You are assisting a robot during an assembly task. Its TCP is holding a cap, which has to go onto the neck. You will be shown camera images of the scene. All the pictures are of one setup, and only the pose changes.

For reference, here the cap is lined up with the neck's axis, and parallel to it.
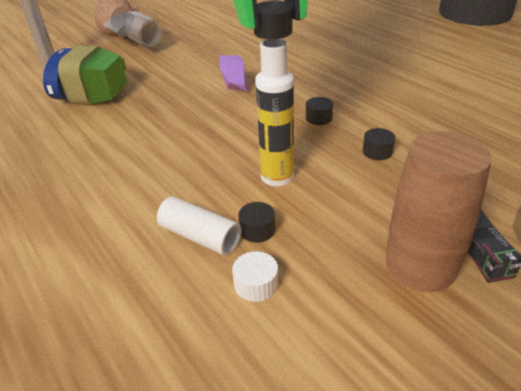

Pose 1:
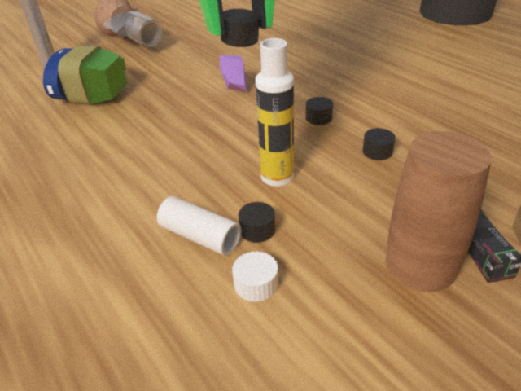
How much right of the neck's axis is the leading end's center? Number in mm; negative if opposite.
-17.5
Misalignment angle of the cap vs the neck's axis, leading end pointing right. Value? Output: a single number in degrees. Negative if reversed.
-6
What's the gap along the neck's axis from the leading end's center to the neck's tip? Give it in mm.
1.3 mm
